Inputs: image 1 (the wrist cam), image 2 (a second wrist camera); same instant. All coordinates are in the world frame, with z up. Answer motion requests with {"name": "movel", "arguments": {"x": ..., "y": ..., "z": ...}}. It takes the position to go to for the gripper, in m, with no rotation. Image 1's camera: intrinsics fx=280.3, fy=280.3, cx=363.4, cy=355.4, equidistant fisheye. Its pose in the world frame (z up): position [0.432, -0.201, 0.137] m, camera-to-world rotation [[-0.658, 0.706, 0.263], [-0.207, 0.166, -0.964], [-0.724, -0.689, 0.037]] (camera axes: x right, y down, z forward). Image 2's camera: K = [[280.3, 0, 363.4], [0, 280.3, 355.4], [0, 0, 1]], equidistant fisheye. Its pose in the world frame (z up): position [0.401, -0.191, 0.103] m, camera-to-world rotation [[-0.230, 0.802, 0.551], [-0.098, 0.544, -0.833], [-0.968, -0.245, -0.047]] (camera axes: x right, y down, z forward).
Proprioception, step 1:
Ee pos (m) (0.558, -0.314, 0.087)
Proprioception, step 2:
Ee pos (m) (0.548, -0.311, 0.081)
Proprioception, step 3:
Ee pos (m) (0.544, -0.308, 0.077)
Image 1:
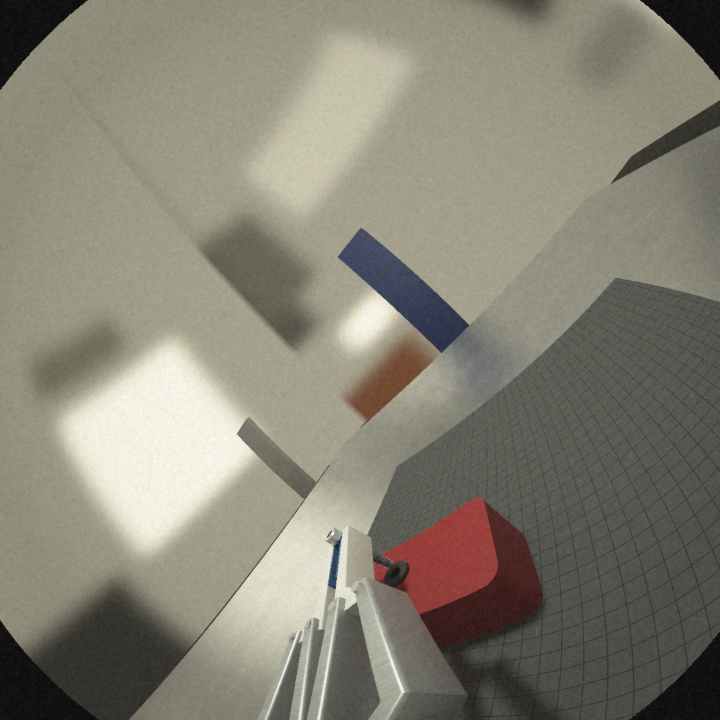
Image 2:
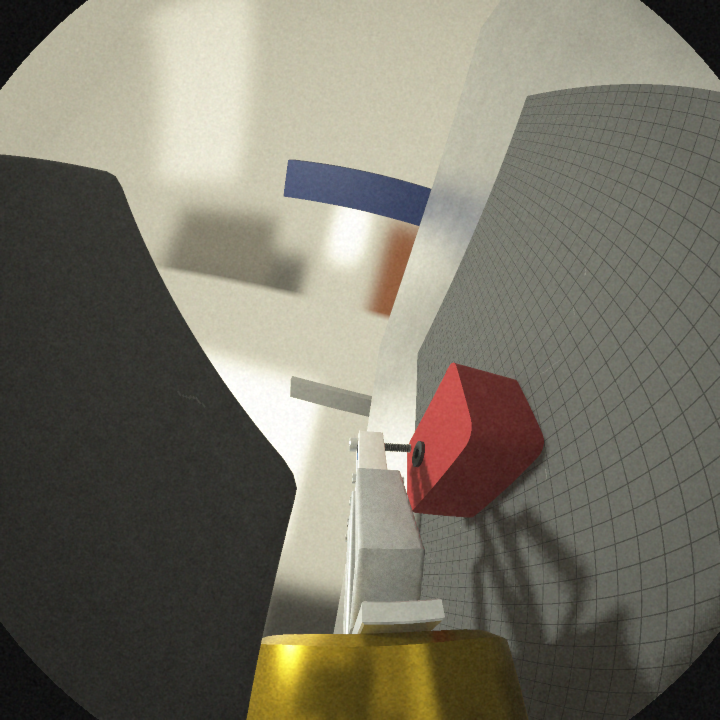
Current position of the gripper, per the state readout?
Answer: (0.544, -0.308, 0.077)
